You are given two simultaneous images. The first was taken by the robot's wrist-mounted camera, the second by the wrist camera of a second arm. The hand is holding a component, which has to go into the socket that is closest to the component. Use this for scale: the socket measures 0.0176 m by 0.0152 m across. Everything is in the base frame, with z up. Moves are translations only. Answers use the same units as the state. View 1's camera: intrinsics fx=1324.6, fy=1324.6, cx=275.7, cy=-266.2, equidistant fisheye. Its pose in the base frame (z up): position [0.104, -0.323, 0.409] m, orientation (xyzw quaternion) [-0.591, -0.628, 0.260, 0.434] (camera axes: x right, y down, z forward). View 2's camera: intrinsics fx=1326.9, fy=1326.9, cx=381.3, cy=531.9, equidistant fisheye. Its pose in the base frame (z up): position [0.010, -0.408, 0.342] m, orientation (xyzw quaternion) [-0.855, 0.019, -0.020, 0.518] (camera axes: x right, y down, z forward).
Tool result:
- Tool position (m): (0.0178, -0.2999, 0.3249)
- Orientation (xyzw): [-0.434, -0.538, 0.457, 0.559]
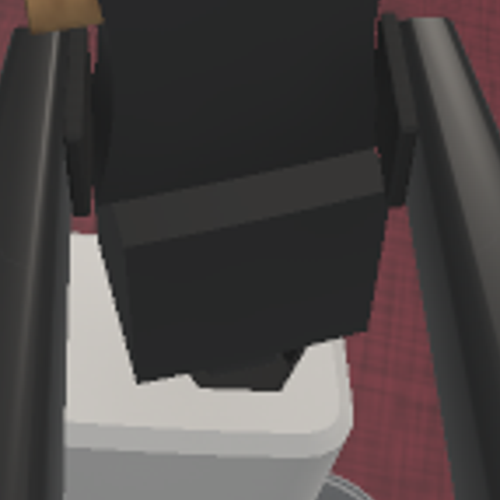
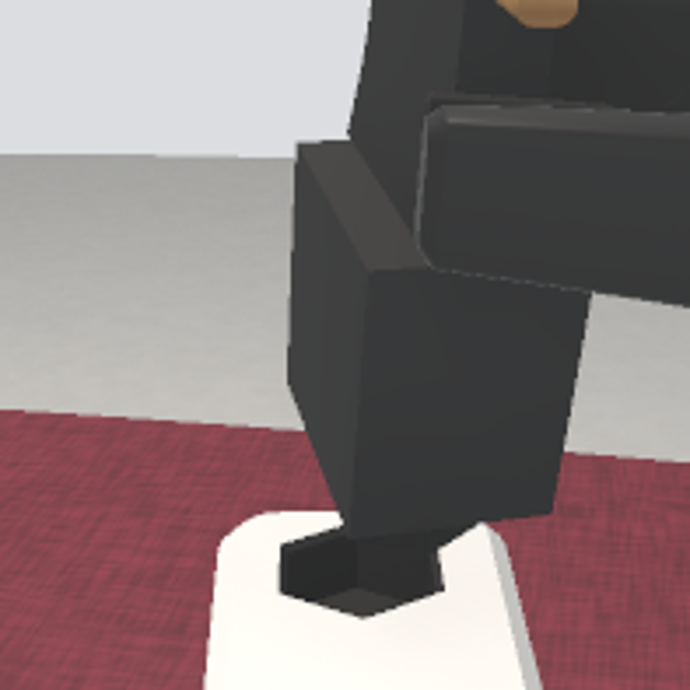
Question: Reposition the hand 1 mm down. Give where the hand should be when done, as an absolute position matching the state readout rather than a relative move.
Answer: (0.0178, -0.2999, 0.3239)
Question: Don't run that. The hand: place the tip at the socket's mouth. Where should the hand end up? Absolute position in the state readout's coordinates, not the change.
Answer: (0.0135, -0.2971, 0.3171)
